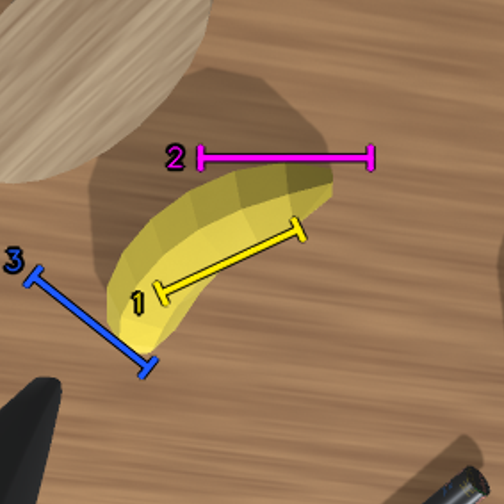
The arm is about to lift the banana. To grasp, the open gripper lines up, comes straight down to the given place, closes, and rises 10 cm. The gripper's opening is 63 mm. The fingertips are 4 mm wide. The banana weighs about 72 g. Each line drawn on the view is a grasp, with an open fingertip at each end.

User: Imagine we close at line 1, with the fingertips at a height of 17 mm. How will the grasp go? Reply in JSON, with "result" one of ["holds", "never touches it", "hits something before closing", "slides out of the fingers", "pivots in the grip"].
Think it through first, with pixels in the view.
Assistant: Open fingertips: (161, 293) and (298, 229)
Way in: a finger hits the banana at (154, 312).
Answer: {"result": "hits something before closing"}
